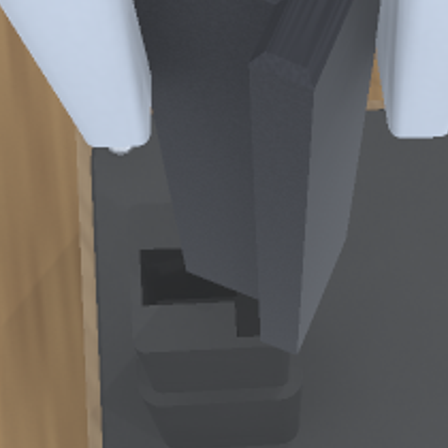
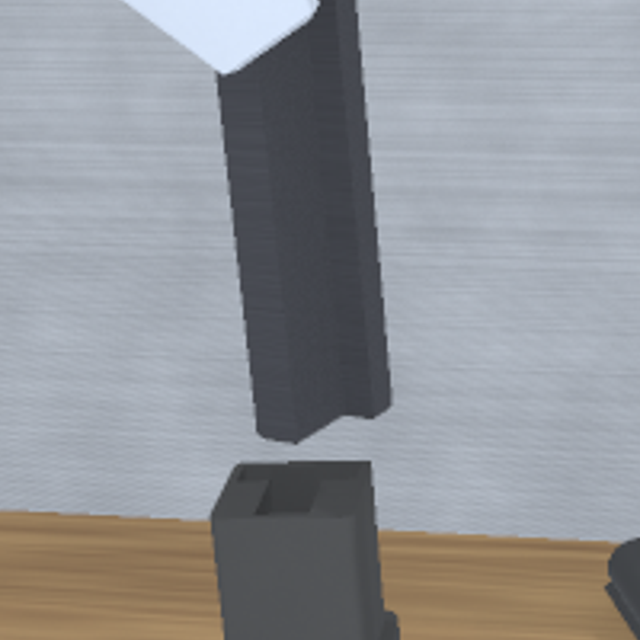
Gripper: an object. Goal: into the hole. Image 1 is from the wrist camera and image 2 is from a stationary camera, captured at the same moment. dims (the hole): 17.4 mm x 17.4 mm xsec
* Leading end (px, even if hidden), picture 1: x=260, y=273
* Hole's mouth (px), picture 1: x=208, y=274
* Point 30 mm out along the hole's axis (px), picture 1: x=193, y=193
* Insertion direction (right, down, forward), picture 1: [-0.15, 0.18, 0.97]
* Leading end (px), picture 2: x=312, y=423
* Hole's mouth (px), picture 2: x=292, y=489
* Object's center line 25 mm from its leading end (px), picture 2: x=294, y=255
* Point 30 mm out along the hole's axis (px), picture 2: x=271, y=286
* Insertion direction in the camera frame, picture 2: [0.11, 0.92, 0.37]
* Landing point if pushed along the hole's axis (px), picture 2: x=316, y=470
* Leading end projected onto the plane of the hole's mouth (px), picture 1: x=260, y=290
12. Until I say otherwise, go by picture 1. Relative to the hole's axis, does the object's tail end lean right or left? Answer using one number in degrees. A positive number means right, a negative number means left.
0
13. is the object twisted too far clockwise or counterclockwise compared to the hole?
clockwise
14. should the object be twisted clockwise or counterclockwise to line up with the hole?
counterclockwise
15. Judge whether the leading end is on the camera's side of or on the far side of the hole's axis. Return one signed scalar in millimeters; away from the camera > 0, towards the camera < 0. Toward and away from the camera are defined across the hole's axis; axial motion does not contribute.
-2.8
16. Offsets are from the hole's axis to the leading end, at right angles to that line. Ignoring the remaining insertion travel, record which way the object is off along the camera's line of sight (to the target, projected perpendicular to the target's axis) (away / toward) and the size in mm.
Toward, 2.8 mm
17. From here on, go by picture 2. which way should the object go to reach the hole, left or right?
left
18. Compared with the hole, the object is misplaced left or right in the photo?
Right
